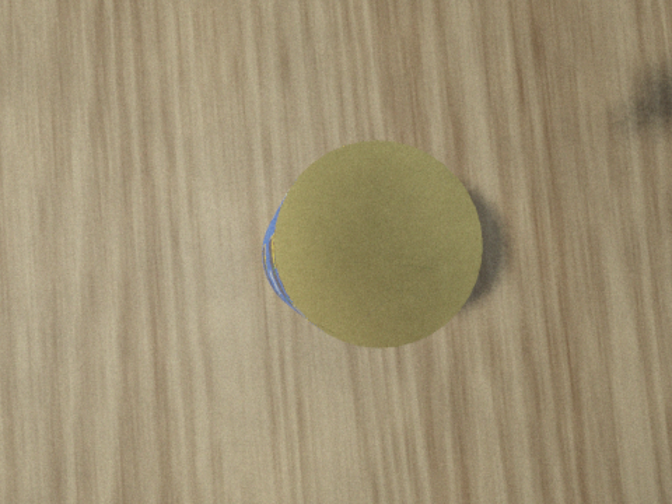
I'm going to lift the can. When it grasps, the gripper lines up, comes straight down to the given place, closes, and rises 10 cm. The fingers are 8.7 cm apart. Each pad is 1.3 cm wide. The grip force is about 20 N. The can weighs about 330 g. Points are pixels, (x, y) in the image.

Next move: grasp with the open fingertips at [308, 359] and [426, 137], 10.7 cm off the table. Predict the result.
It's held firmly, and lifts cleanly.
